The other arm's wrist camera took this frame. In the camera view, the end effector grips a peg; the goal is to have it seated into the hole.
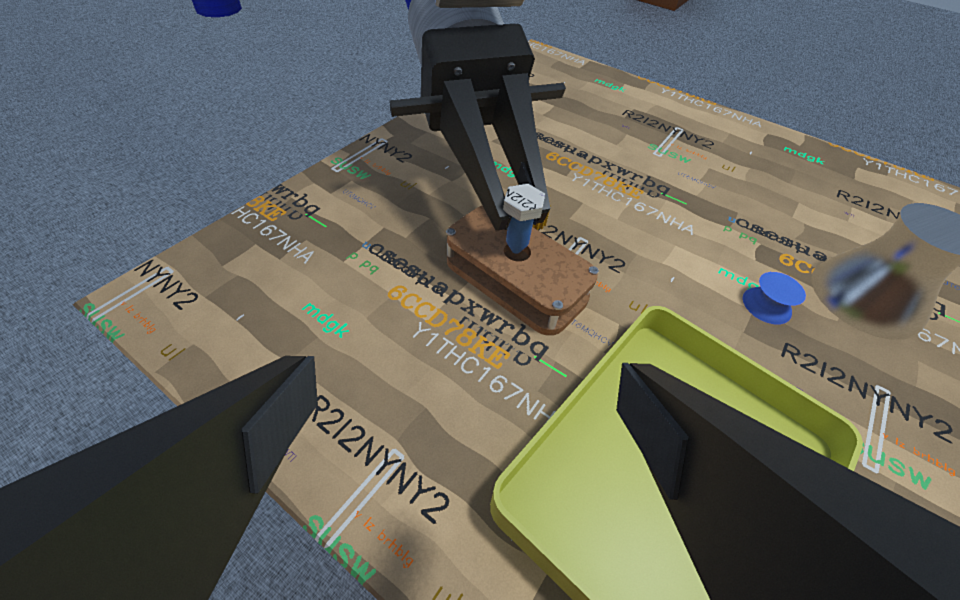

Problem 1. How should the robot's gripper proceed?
It's lined up and straight, so guide it straight in.
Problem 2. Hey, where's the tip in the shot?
[515, 250]
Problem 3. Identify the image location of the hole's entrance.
[517, 251]
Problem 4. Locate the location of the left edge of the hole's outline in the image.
[503, 249]
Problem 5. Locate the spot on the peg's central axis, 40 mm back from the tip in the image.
[524, 200]
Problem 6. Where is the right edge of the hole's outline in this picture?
[531, 253]
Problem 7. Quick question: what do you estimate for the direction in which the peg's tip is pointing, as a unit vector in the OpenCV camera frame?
[-0.06, 0.62, 0.78]
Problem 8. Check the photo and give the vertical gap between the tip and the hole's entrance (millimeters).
1.5 mm
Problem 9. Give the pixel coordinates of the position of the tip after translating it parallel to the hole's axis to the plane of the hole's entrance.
[515, 252]
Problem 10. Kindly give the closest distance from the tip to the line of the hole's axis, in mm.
1.3 mm
